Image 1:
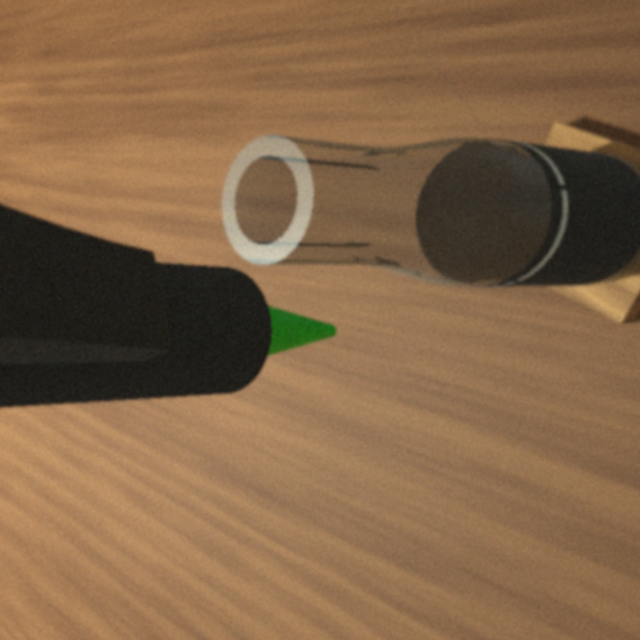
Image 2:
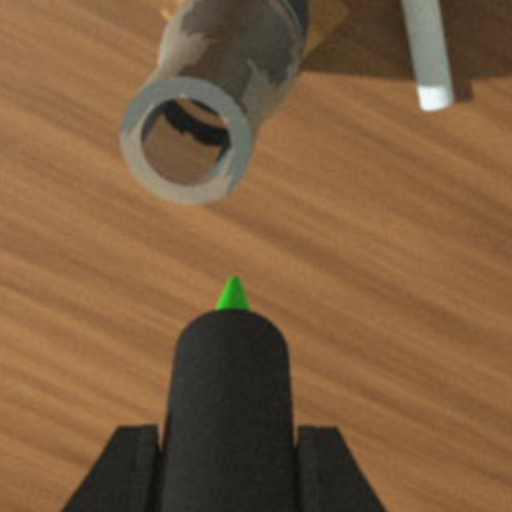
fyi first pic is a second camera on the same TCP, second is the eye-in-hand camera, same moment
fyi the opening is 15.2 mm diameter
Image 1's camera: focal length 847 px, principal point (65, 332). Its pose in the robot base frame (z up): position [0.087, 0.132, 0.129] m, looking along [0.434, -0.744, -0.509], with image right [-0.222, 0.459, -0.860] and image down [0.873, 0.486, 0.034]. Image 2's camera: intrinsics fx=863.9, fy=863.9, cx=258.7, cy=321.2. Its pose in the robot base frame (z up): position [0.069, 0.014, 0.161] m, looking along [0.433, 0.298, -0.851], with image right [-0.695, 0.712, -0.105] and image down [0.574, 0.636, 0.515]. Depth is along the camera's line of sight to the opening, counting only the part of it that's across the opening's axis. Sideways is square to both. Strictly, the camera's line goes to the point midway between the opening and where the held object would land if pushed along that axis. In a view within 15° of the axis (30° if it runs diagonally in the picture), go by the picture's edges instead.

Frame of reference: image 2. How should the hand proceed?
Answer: Swing the held dropper's tail end 6 degrees left and 2 degrees away from the camera, pivoting on its tip. Move the held dropper 16 mm left and 21 mm towards the camera. Then guide it straight in.
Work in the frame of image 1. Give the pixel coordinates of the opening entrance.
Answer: (264, 200)
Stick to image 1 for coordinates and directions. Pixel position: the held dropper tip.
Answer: (331, 330)
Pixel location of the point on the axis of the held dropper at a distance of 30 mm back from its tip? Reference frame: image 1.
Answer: (196, 330)
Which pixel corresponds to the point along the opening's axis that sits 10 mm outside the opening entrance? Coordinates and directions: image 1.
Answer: (220, 197)
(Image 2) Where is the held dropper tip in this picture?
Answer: (234, 281)
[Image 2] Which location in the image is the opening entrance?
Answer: (185, 143)
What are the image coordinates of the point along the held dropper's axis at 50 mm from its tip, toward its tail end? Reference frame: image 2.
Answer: (227, 463)
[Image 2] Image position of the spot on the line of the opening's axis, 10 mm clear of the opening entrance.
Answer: (174, 165)
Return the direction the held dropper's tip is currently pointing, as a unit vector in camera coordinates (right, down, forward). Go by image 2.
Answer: [-0.01, -0.51, 0.86]
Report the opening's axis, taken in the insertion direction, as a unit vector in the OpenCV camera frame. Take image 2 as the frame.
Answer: [0.10, -0.52, 0.85]
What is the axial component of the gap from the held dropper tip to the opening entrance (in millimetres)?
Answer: 0 mm
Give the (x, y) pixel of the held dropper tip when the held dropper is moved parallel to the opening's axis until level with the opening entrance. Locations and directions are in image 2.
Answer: (234, 280)
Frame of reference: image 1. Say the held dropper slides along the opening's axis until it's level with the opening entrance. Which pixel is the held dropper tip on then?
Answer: (332, 330)
